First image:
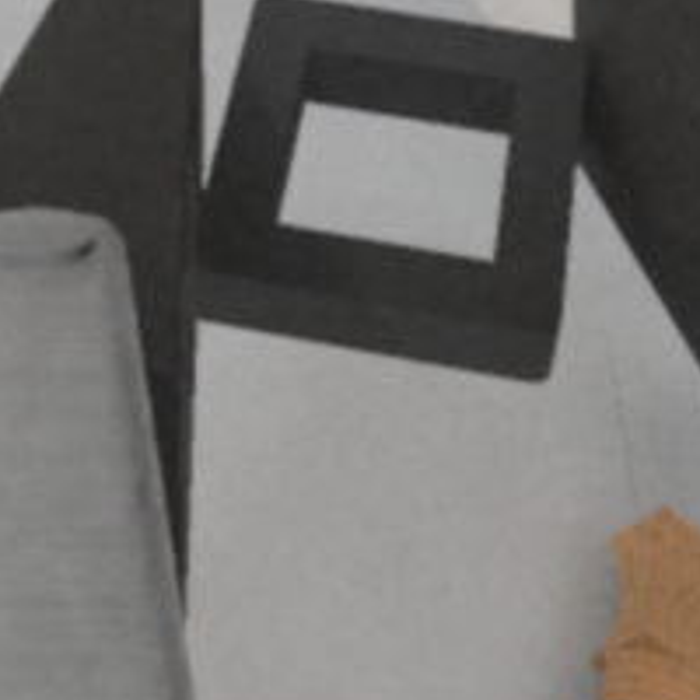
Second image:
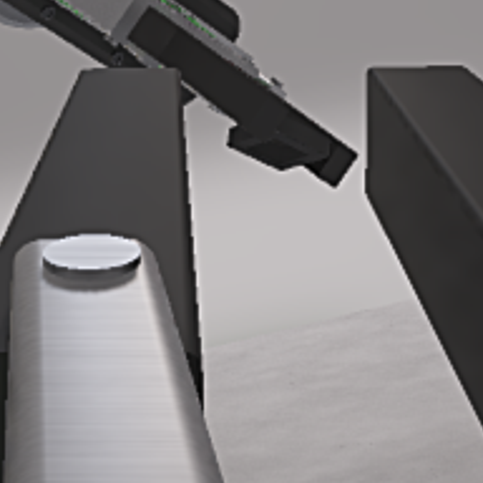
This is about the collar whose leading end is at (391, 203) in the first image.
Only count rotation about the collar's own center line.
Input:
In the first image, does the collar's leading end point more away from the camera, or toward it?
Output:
away
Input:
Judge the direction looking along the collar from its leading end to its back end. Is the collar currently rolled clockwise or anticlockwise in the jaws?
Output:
anticlockwise
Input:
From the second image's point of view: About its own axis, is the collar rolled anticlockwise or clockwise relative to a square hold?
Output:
anticlockwise
